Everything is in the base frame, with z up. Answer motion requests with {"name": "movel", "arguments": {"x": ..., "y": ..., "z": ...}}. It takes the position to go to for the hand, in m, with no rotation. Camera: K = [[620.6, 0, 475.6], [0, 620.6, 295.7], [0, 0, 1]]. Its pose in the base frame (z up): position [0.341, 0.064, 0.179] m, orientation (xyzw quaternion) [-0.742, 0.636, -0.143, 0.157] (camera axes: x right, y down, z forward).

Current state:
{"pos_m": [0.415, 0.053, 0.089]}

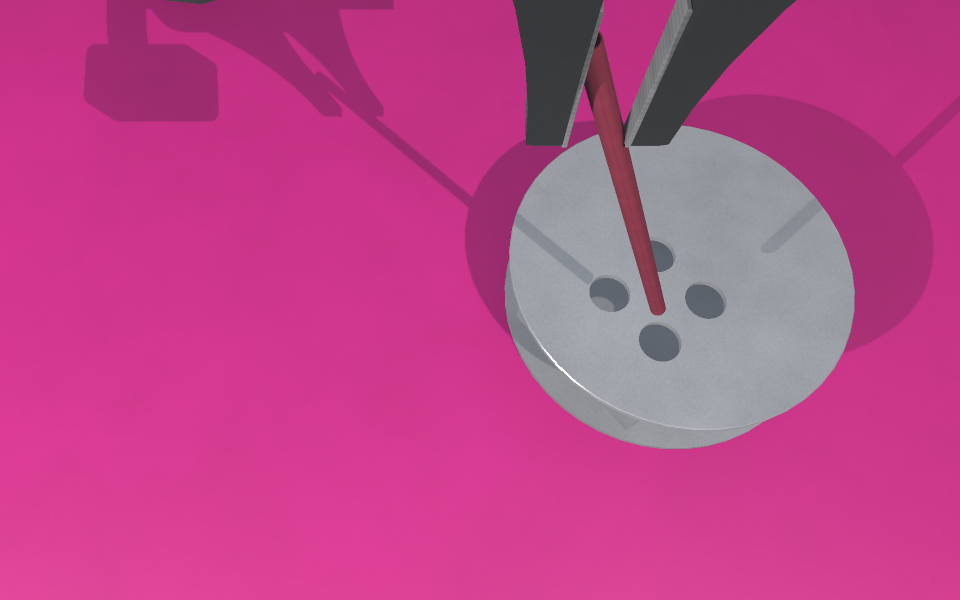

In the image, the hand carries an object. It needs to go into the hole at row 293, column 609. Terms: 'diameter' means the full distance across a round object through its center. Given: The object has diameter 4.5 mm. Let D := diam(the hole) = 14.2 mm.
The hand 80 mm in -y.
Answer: {"name": "movel", "arguments": {"x": 0.415, "y": -0.027, "z": 0.089}}

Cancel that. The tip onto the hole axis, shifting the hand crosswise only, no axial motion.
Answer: {"name": "movel", "arguments": {"x": 0.432, "y": 0.062, "z": 0.089}}
